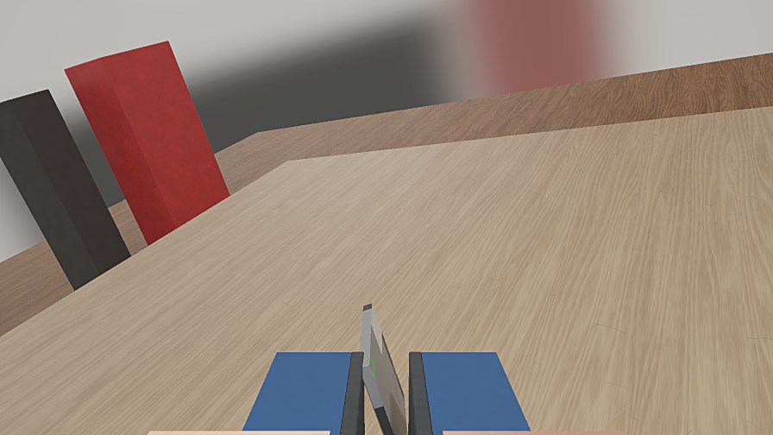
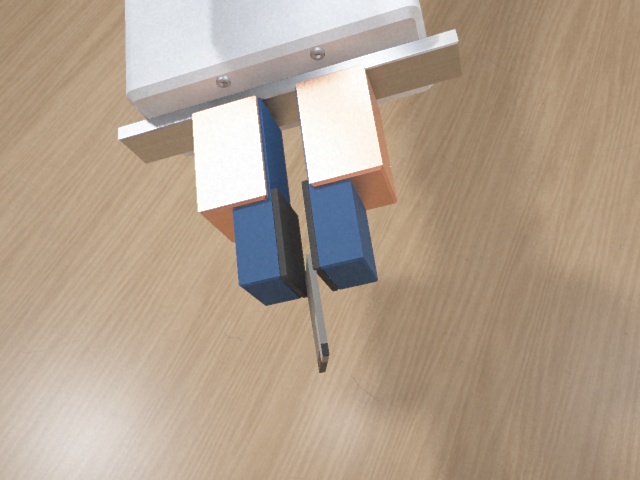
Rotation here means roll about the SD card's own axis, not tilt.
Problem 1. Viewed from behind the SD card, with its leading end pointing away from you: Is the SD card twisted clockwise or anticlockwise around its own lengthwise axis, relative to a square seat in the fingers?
anticlockwise
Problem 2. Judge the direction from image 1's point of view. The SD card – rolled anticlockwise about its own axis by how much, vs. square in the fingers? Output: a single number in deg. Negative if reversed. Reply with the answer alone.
18
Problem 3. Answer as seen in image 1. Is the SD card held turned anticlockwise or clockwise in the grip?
anticlockwise
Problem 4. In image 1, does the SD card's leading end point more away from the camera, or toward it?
away
